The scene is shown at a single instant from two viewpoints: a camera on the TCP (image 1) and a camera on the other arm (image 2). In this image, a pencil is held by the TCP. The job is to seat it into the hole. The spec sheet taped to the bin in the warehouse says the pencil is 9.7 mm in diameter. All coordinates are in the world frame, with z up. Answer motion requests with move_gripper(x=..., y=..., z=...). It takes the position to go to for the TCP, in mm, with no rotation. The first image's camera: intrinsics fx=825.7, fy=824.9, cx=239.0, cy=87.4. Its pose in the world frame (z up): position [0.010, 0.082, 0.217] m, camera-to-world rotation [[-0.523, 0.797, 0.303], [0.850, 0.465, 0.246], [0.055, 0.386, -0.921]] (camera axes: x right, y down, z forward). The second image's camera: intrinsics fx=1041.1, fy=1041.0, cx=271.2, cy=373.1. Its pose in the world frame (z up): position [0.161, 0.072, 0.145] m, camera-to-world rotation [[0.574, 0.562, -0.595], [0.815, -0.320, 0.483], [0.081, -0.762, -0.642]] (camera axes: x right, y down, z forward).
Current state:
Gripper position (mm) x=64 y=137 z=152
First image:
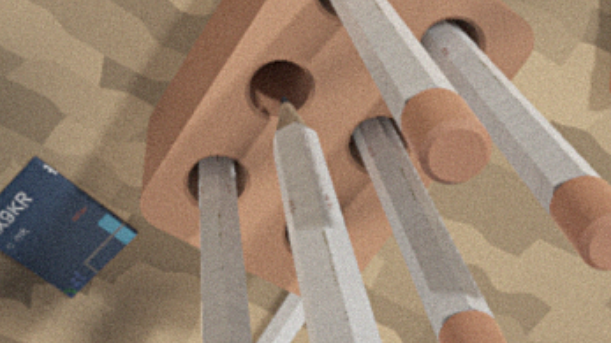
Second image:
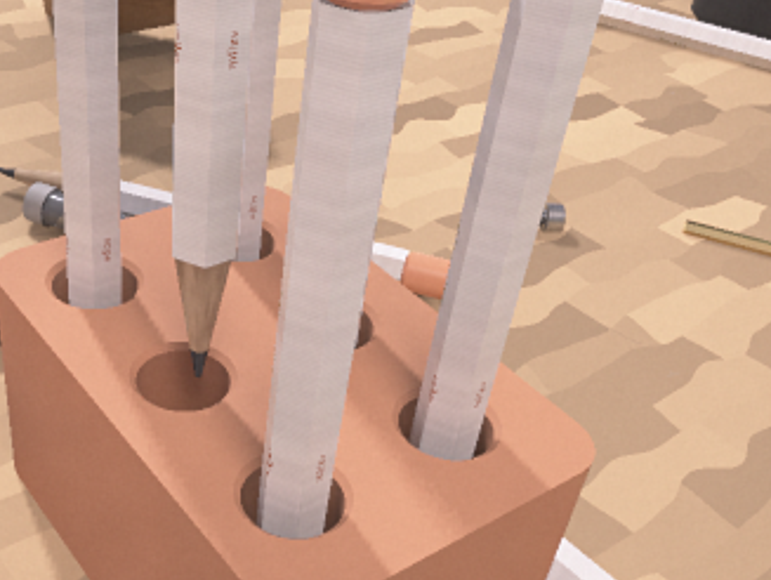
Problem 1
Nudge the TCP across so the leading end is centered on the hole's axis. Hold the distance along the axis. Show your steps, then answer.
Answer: Now at x=64 y=137 z=152
Move by x=-1 y=-2 z=0
x: 64 - 1 = 63
y: 137 - 2 = 135
z: 152 + 0 = 152
=> move_gripper(x=63, y=135, z=152)
